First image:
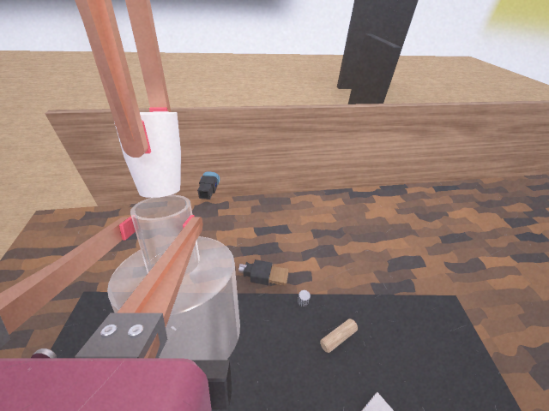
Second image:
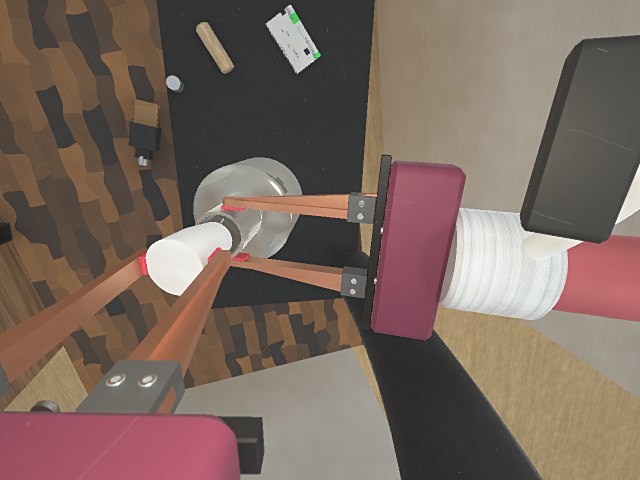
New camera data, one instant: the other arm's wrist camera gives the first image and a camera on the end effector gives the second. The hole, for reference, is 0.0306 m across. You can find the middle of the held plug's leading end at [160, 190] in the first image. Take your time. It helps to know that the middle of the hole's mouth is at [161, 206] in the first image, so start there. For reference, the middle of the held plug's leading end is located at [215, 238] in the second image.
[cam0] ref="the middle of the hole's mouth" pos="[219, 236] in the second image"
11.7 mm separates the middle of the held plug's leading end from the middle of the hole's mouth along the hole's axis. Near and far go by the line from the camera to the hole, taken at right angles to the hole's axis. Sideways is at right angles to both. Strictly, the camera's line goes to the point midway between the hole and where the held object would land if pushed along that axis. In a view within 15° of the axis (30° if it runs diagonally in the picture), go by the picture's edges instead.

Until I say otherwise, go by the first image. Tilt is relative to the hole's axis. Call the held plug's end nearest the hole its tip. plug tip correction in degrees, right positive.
1.7

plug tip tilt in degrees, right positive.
-1.7

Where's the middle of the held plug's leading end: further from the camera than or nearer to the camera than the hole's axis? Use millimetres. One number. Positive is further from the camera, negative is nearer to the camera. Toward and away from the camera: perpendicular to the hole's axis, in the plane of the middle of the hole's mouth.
-3.2

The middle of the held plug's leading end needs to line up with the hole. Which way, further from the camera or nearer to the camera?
Further

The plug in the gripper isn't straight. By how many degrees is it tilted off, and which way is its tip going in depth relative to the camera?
3.9°, tip toward the camera

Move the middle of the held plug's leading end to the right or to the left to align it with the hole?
Left
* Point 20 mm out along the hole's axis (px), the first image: [154, 176]
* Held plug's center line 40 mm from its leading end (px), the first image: [147, 121]
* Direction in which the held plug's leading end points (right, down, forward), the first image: [0.00, 0.92, 0.38]
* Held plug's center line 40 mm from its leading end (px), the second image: [179, 264]
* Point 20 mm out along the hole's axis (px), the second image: [206, 246]
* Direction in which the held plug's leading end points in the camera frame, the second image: [0.15, -0.34, 0.93]
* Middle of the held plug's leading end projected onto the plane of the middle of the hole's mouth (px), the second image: [222, 232]
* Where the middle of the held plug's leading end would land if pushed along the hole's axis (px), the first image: [164, 208]

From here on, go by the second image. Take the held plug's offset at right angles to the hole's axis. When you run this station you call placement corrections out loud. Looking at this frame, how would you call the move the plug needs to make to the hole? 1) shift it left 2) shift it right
1

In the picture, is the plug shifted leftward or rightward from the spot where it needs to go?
It's shifted rightward.

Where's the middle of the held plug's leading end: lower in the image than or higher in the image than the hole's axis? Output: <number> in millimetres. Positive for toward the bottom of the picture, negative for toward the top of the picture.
-2.4

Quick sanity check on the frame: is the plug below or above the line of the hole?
Above
